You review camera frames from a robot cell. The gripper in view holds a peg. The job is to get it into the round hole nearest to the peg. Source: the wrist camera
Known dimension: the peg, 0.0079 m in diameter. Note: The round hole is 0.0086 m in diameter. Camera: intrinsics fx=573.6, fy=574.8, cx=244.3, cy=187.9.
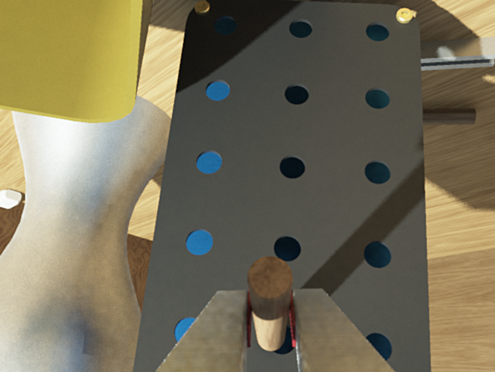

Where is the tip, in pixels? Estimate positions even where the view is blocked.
(270, 336)

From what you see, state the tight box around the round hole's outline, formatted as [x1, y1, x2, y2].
[267, 324, 296, 354]

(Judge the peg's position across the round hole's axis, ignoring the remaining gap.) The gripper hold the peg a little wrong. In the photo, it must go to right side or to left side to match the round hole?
Right side

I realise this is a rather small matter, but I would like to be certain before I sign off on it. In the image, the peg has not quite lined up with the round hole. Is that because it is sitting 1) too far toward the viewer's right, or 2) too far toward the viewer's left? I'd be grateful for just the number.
2

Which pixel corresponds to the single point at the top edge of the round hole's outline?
(281, 324)

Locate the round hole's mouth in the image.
(281, 339)

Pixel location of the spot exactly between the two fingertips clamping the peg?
(270, 297)

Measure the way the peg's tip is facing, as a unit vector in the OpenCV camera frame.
[0.04, 0.38, 0.92]

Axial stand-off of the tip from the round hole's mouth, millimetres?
Hard to tell from nearly end-on: probably 0 to 9 mm. A look from the side would help.

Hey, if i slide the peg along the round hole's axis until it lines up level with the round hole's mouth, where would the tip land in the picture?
(270, 338)
